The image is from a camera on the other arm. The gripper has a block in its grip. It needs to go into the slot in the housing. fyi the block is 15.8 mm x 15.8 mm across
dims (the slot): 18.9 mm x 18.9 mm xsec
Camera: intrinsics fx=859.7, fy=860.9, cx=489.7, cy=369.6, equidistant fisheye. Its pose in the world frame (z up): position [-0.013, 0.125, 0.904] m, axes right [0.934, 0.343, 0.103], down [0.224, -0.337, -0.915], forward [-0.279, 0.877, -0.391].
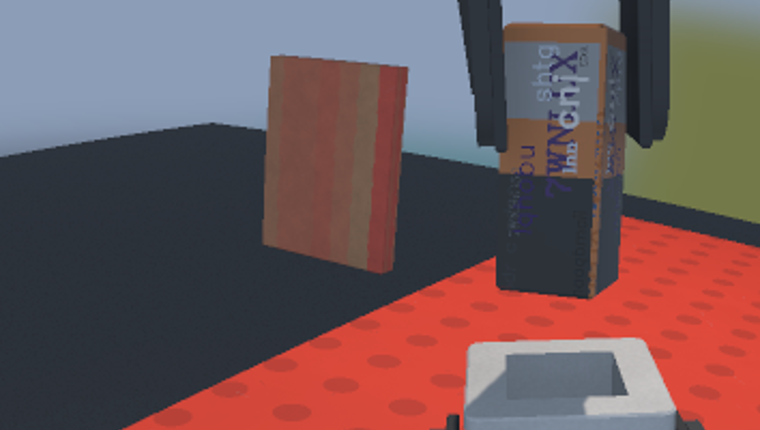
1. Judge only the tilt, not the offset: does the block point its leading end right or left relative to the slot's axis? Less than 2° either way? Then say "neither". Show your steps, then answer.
Leading end at (558, 286)
30 mm back along its center line: (566, 98)
If it were straight, that would be at (556, 98)
The difference has a component of 10.9 px right
At about 6.52 px/mm, that's 10.9 / 6.52 = 1.7 mm
Its back end leans asin(1.7 / 30) = 3° that way, so its leading end points left
Answer: left
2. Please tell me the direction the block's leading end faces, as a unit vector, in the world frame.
[0.11, -0.07, -0.99]
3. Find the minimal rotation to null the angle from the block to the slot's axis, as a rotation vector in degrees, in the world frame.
[7, -1, 1]
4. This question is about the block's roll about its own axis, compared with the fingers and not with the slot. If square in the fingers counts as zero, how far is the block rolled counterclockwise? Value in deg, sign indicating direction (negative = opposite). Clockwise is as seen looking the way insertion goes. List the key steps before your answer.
Across its leading end, its midline runs from (516, 282) to (602, 291)
Square in the fingers, that would run from (513, 285) to (603, 288)
So it's rolled about 21° clockwise
Answer: -21
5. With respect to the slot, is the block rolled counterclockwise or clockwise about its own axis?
clockwise
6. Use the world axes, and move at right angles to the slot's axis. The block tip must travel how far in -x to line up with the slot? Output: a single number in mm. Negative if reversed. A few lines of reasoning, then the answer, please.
Move right ≈ 0.7 mm, along [0.95, 0.27, 0.14]
Move away from the camera ≈ -1.7 mm, along [-0.27, 0.96, 0.00]
x: 0.7 × 0.95 + -1.7 × -0.27 = 1.1 mm
Answer: -1.1
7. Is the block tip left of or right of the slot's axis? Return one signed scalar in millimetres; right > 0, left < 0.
-0.7
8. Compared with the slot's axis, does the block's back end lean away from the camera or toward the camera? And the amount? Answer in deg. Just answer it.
away, 6°
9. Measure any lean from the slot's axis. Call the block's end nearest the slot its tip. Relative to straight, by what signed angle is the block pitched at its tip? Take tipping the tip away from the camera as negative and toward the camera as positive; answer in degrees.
+6°
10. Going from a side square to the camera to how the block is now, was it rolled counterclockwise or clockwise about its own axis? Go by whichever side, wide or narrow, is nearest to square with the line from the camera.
clockwise
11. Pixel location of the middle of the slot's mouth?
(563, 373)
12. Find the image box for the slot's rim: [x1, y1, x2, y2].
[505, 351, 628, 399]
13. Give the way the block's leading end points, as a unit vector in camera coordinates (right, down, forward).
[-0.03, 0.96, 0.29]
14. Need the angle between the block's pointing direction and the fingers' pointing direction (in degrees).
8°
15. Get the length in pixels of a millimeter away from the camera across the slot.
2.4
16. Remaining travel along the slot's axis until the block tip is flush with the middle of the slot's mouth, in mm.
14.5 mm
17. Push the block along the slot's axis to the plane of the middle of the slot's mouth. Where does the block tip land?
(559, 369)
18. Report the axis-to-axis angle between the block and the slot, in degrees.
7°
